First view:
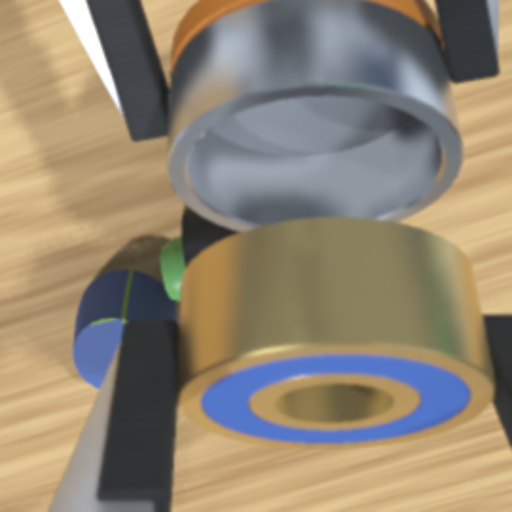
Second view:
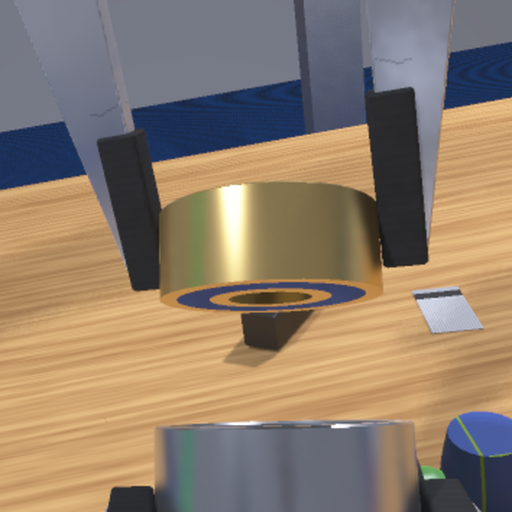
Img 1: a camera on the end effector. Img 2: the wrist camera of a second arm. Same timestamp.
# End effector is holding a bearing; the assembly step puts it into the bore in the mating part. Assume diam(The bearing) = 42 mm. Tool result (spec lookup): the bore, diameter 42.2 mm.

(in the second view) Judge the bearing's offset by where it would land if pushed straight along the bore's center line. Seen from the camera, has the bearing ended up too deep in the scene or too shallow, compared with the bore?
Too shallow
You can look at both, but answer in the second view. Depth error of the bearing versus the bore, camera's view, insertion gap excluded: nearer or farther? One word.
nearer
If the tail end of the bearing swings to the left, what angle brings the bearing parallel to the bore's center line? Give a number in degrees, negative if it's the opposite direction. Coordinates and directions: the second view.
0
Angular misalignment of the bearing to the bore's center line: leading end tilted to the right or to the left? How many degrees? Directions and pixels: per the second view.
0°
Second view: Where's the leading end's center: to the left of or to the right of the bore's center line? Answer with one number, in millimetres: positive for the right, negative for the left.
-1
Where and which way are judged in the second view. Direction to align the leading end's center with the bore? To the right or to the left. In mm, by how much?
1 mm right
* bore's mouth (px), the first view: (313, 172)
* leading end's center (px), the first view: (325, 288)
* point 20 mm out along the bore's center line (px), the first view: (322, 284)
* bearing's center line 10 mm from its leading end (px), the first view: (330, 356)
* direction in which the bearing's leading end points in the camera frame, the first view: [0.01, -0.78, 0.63]
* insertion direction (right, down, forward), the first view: [0.00, -0.78, 0.62]
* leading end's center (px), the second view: (270, 298)
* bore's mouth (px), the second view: (281, 423)
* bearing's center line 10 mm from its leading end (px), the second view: (268, 247)
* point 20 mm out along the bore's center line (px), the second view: (276, 320)
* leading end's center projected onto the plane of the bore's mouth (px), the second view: (275, 424)
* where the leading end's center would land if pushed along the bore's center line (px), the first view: (314, 150)
